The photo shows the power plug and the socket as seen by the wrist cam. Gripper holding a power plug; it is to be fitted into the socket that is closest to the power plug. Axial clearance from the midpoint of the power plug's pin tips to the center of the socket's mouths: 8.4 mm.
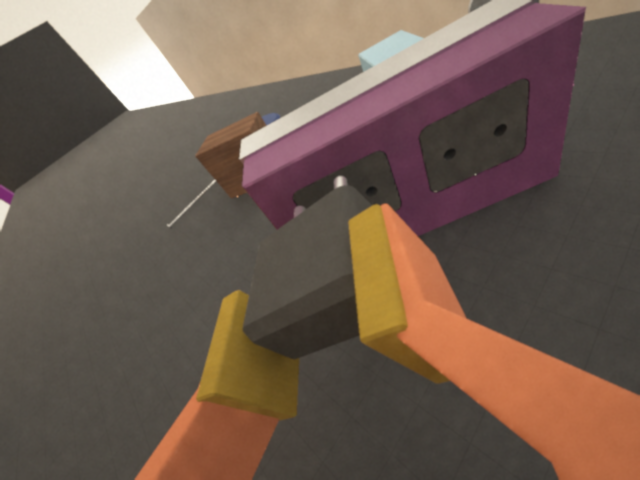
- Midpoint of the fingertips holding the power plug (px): (319, 281)
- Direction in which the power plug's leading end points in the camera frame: [0.00, -0.72, 0.69]
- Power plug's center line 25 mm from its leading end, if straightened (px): (333, 243)
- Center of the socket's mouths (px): (349, 201)
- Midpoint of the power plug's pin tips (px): (319, 196)

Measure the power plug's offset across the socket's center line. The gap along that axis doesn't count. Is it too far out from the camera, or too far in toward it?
Too far in toward the camera, 13.5 mm.

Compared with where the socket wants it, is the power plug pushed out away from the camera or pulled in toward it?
Pulled in

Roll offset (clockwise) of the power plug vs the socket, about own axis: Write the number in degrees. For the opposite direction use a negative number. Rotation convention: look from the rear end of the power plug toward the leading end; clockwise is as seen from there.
-17

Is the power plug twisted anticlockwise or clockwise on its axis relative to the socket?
Anticlockwise
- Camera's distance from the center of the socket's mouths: 11.7 cm

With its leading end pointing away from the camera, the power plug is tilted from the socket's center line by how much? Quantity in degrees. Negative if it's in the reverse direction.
-1

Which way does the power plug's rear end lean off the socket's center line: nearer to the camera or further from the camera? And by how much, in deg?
1° further
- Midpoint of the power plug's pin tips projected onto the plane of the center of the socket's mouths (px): (316, 183)

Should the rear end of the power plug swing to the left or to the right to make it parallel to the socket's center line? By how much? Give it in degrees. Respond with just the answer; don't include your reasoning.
10° right
